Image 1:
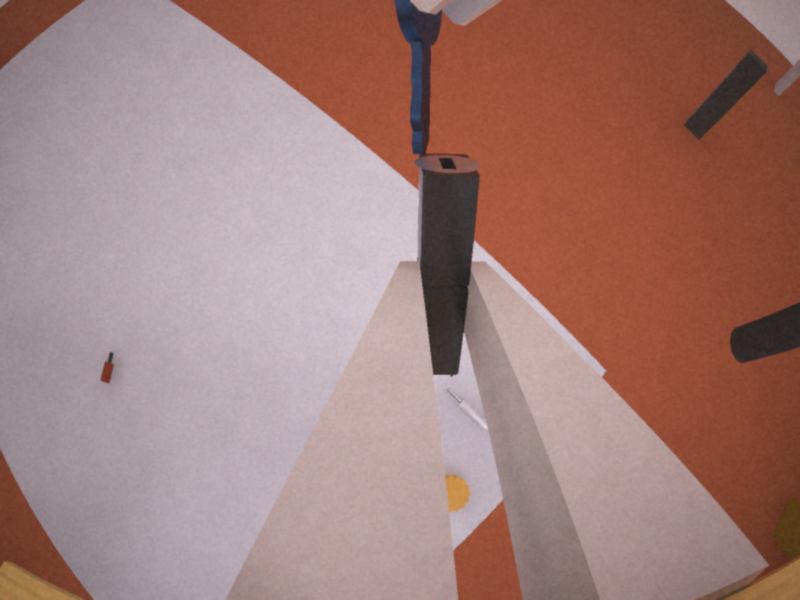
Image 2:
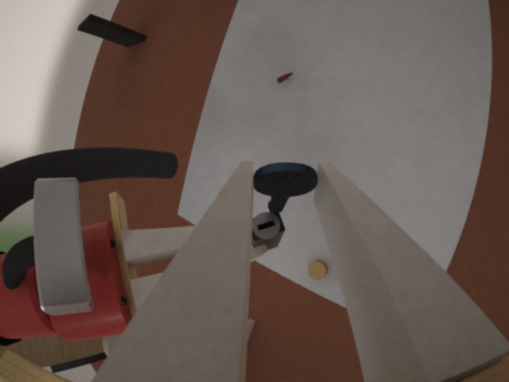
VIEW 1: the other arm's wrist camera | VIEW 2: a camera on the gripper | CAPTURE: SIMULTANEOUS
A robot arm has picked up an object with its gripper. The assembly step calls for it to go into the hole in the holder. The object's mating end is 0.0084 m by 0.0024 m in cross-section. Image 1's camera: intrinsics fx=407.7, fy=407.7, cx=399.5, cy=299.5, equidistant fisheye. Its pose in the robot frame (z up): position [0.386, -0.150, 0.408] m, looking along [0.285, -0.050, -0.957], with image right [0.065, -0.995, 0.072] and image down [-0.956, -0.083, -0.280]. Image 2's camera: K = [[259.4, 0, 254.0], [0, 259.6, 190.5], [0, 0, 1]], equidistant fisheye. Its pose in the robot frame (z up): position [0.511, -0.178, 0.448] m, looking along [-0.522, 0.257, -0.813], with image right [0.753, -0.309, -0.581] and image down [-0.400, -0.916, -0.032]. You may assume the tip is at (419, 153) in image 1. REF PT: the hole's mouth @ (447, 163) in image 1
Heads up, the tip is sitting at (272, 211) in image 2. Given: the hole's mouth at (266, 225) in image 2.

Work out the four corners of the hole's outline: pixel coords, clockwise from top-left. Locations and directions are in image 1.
(438, 157), (451, 158), (456, 169), (442, 169)

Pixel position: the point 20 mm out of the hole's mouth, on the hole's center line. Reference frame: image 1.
(450, 72)

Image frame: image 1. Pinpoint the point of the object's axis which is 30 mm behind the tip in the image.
(420, 24)

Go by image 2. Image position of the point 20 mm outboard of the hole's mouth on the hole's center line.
(267, 214)

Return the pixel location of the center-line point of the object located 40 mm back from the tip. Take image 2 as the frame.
(286, 178)

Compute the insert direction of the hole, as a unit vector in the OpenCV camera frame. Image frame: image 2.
[0.01, 0.36, 0.93]

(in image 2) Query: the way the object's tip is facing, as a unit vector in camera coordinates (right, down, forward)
[-0.07, 0.38, 0.92]

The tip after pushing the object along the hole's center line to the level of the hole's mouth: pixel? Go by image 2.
(272, 211)

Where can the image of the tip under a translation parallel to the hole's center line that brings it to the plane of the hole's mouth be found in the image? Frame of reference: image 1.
(419, 156)

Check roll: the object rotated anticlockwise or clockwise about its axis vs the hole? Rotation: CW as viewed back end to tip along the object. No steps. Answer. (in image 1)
clockwise

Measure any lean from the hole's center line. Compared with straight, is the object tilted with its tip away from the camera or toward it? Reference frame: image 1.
It's tilted with its tip toward the camera.

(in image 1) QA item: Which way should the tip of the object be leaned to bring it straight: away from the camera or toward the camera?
The tip should be leaned 5° away from the camera.

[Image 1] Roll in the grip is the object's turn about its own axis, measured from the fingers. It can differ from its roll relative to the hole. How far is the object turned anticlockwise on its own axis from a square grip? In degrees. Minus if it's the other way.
0

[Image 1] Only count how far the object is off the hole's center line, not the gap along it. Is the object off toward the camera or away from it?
away

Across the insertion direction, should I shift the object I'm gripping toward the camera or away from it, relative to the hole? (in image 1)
I should shift it toward the camera.

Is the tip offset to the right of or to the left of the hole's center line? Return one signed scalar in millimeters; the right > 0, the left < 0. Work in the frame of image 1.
-6

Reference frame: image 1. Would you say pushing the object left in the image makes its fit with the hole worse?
Yes
